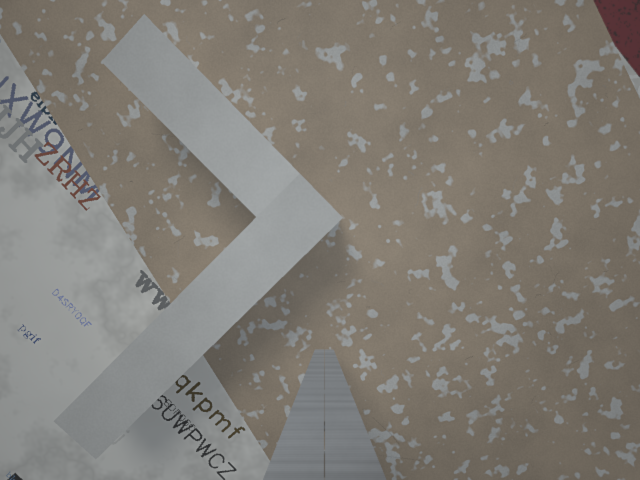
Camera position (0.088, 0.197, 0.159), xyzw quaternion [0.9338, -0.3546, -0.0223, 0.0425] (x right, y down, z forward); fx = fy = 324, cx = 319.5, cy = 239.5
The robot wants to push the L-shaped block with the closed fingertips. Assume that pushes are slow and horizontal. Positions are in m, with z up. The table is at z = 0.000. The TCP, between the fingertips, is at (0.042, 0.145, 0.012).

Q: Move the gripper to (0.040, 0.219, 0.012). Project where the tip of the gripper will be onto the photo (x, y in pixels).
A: (213, 240)

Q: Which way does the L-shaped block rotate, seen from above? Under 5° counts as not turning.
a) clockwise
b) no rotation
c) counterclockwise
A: b
